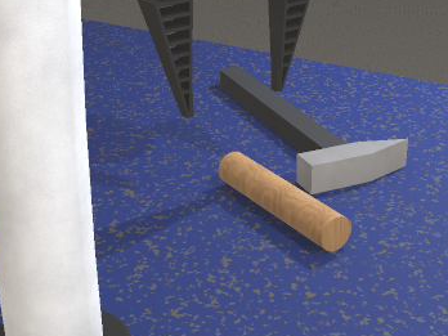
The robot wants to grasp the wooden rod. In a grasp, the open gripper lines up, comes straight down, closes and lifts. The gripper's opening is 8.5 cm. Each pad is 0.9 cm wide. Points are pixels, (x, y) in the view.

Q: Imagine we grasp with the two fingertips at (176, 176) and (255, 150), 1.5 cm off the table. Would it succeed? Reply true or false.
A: false
